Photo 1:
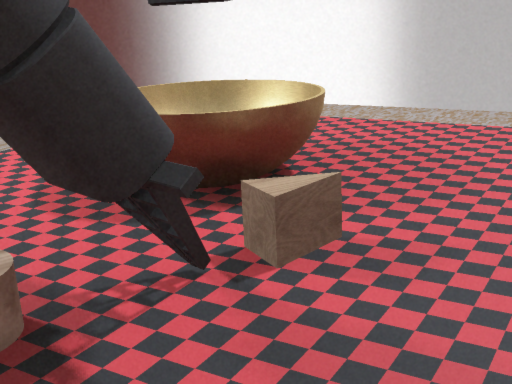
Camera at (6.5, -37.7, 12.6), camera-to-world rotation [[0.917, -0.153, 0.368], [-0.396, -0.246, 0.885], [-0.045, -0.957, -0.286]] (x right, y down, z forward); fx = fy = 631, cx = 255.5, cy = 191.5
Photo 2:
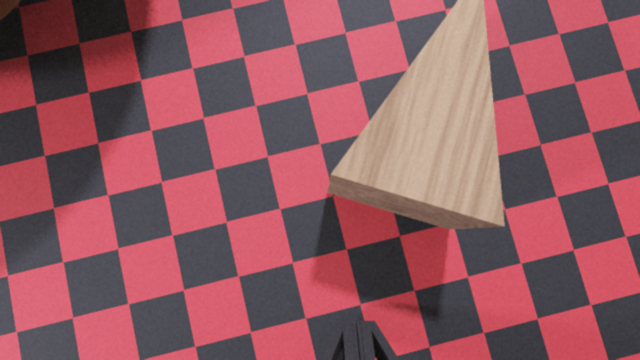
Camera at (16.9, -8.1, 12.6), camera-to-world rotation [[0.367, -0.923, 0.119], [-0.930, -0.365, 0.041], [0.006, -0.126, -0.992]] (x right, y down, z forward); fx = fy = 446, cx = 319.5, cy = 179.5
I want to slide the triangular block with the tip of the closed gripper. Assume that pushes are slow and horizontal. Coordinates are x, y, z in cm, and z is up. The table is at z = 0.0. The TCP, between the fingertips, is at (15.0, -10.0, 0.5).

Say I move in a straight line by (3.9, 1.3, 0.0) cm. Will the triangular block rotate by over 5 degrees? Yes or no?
Yes
